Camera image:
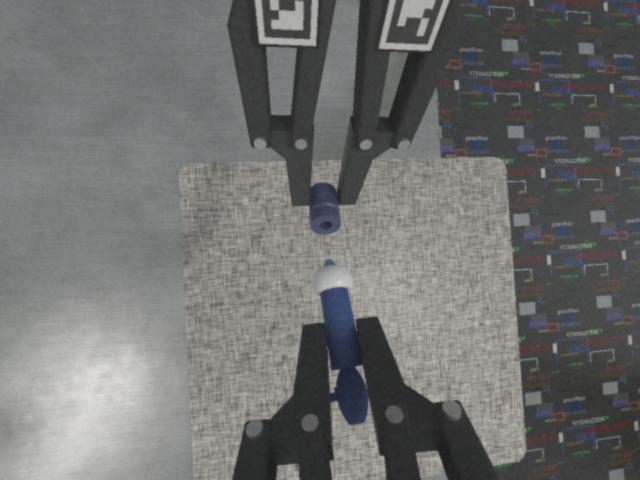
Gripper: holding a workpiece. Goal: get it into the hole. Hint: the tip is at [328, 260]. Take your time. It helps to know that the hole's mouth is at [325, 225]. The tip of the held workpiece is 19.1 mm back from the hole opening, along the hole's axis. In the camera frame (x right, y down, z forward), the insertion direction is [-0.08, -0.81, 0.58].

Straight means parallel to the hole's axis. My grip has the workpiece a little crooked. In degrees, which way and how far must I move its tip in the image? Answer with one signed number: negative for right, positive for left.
-3°
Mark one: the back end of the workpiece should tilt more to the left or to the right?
left
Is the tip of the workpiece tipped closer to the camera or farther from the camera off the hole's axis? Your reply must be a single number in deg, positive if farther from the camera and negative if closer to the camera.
-8
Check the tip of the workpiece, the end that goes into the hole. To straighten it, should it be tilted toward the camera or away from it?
Away from it
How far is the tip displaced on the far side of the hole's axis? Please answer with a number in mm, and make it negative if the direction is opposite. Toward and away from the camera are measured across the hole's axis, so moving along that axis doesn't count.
1
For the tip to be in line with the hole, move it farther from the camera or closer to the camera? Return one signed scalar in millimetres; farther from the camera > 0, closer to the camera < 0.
-1
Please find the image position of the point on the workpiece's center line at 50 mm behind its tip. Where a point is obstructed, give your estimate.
[350, 383]
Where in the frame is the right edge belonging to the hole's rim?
[332, 224]
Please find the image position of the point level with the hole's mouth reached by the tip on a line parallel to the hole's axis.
[324, 227]
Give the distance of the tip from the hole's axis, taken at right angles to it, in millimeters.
1 mm
